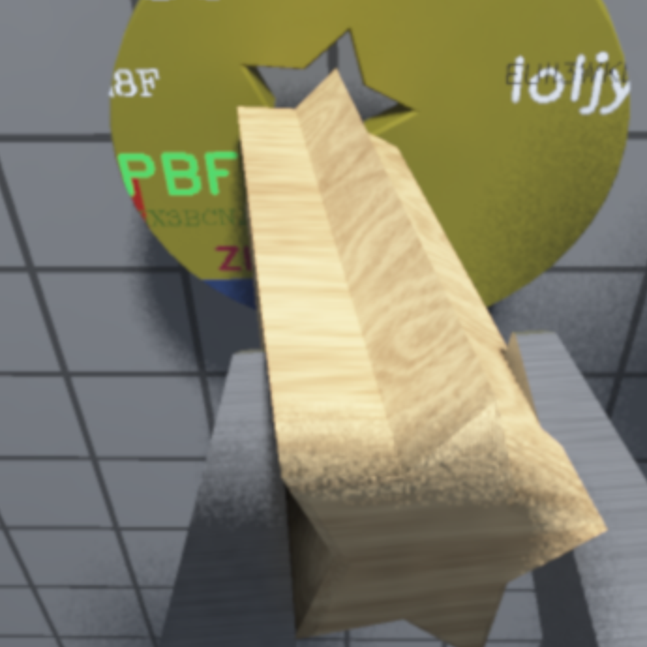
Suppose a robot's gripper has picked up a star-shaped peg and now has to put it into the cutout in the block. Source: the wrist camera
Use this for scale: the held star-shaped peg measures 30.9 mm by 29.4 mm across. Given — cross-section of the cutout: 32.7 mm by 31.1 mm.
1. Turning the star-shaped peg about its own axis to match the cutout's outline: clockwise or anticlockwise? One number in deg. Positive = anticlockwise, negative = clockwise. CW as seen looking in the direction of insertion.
1
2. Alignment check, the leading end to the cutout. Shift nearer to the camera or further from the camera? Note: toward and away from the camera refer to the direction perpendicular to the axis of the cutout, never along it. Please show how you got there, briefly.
Leading end at (311,151), cutout at (323,114)
Gap along the axis ≈ 6.1 mm
Pushed straight in, it lands at (312,133)
Its miss has a component of 19.7 px further from the camera
Scale that way ≈ 4.53 px/mm
Offset = 19.7 / 4.53 = 4.3 mm
Answer: nearer
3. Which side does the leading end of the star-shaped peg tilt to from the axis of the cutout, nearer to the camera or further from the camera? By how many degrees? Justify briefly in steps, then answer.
Leading end at (311,151)
50 mm back along its center line: (345,261)
If it were straight, that would be at (298,339)
The difference has a component of 69.3 px nearer to the camera
At about 4.92 px/mm, that's 69.3 / 4.92 = 14.1 mm
Its tail end leans asin(14.1 / 50) = 16° that way, so its leading end points further from the camera
Answer: further, 16 degrees
